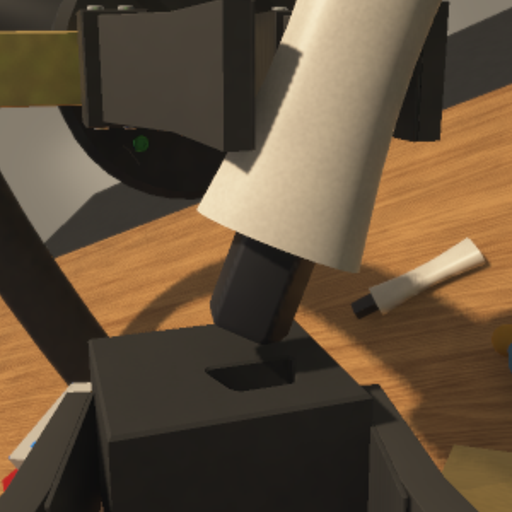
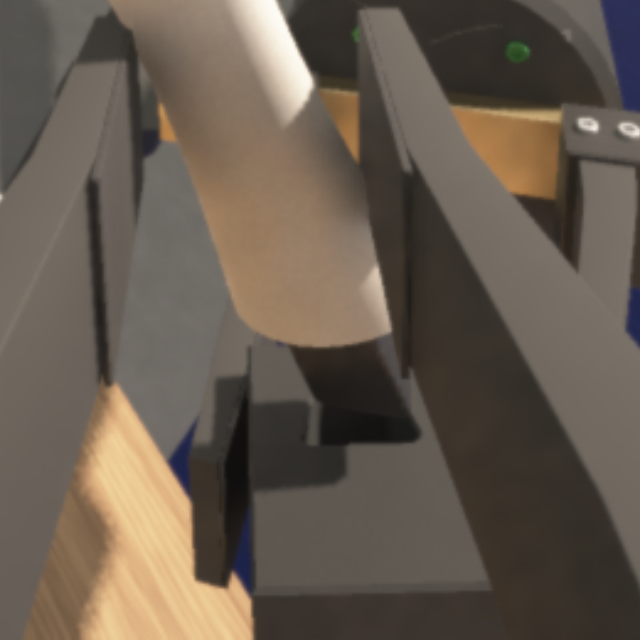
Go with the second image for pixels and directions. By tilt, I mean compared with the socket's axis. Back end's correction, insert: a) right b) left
a

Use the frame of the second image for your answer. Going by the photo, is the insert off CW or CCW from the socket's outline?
It's off 29° CW.

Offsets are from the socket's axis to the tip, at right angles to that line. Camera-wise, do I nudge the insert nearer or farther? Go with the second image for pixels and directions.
farther

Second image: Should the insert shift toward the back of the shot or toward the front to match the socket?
Toward the back

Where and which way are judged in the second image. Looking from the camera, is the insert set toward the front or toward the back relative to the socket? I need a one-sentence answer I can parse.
It is set toward the front.

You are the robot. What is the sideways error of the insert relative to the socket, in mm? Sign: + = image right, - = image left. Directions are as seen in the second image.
+2.0 mm

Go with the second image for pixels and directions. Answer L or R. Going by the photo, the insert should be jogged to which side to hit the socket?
L

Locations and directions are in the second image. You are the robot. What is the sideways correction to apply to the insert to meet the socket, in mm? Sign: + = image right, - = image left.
-2.0 mm
